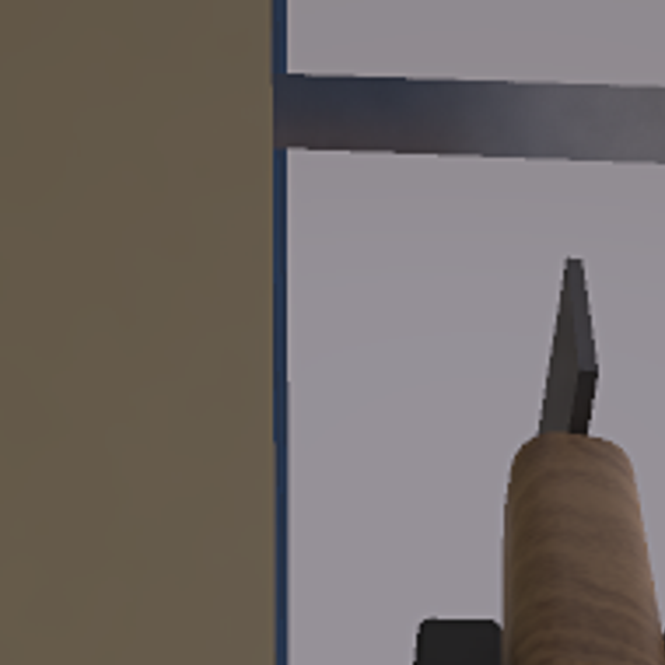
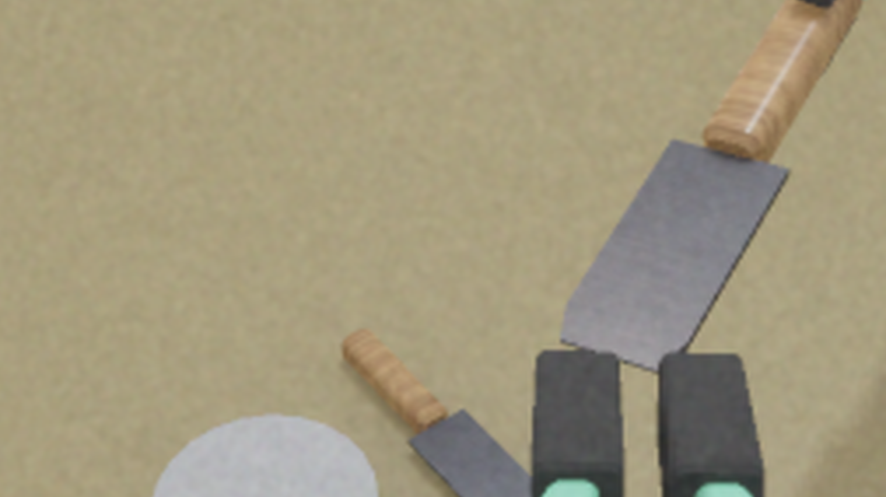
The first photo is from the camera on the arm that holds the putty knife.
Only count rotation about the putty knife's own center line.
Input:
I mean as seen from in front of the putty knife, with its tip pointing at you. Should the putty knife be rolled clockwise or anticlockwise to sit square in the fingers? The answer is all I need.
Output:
clockwise
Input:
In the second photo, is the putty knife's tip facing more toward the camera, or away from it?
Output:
toward
